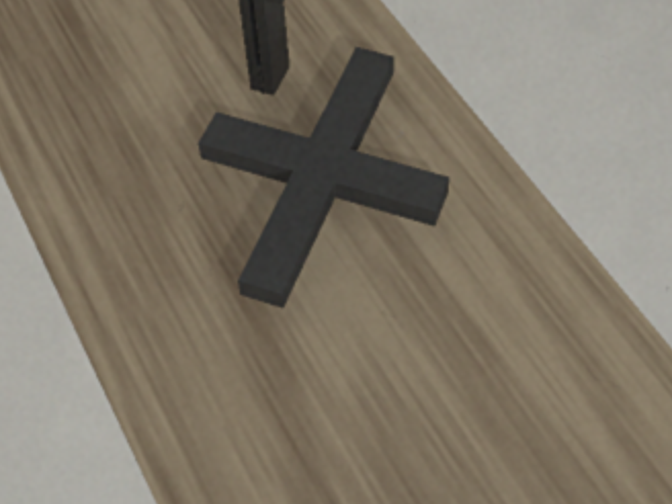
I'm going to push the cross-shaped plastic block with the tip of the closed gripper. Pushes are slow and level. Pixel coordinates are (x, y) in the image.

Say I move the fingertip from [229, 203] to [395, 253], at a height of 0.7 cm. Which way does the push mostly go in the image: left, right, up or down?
right

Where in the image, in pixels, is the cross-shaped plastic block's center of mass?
[322, 167]

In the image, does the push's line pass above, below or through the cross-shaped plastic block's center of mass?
Below it

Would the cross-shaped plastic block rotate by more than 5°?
Yes
